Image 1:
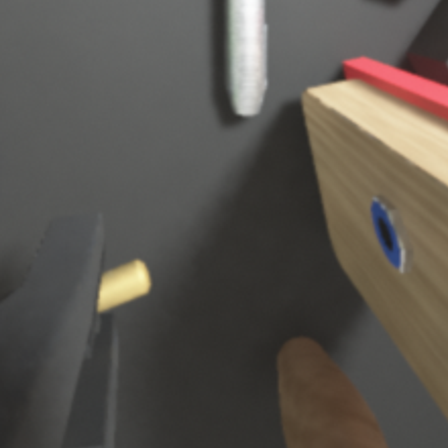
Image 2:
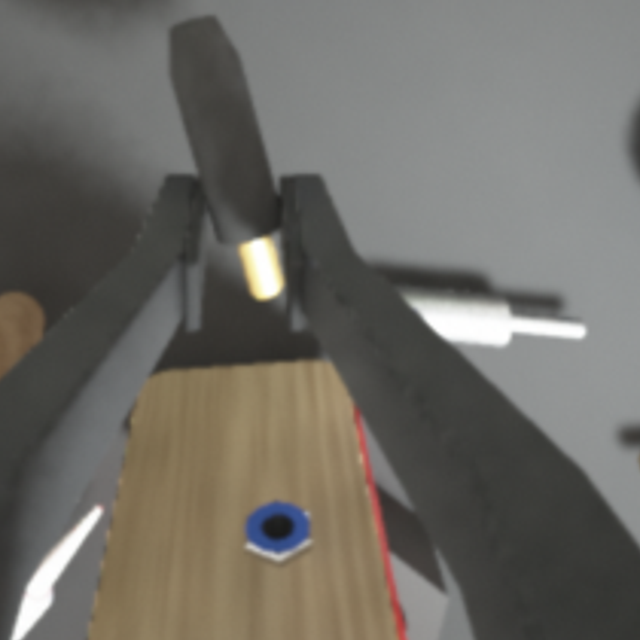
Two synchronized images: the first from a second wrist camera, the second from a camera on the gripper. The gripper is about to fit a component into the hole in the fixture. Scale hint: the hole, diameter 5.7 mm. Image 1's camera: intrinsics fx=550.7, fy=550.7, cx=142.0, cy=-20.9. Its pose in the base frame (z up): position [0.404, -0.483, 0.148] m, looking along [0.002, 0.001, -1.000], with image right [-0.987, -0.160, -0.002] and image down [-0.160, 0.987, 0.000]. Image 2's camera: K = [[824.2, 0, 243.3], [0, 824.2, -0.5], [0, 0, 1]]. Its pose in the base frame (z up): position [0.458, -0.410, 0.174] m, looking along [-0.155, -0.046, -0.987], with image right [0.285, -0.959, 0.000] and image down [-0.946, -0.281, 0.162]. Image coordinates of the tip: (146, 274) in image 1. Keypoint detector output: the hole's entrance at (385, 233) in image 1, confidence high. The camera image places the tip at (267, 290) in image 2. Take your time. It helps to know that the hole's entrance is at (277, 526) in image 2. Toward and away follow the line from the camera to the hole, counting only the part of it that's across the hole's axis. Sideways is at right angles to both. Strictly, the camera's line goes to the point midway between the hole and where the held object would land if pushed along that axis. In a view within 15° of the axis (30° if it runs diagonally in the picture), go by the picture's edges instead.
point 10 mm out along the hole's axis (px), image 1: (329, 245)
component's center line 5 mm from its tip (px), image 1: (119, 285)
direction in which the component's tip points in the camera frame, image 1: [0.93, -0.38, -0.01]
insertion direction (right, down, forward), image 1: [0.98, -0.20, 0.00]
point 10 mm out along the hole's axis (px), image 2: (273, 473)
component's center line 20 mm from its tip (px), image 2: (235, 174)
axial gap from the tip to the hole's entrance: 42 mm
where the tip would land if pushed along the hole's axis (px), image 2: (286, 525)
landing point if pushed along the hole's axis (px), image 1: (383, 225)

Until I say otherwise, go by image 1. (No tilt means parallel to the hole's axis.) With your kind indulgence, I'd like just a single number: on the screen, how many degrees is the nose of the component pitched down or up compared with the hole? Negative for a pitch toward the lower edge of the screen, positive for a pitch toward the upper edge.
+9°

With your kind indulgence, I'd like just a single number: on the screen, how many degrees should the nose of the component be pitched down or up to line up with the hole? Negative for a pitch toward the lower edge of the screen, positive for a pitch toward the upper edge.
-9°

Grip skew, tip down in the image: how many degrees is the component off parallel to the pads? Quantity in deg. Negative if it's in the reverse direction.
-15

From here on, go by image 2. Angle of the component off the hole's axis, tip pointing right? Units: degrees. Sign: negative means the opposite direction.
10

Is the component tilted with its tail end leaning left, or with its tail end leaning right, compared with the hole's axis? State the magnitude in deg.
10° left
